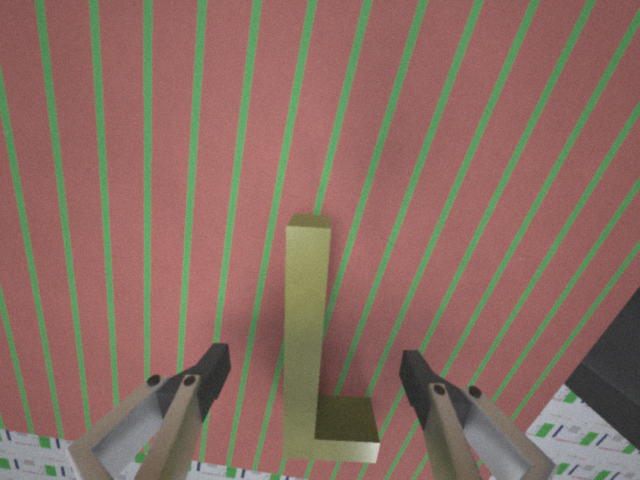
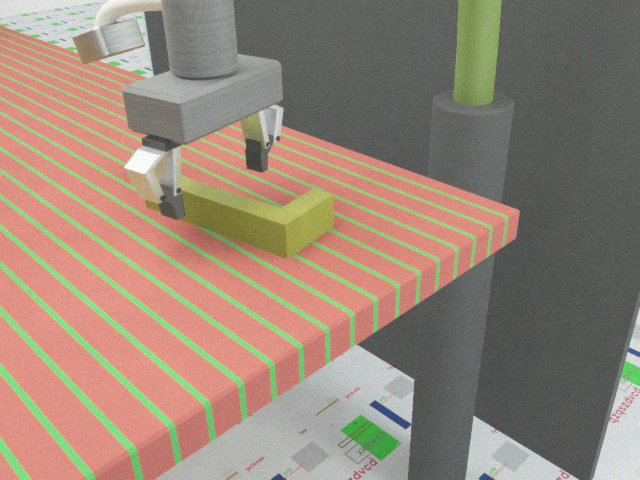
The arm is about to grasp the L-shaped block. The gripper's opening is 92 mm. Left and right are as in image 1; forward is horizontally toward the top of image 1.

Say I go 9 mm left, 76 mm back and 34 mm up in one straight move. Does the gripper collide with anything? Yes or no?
No
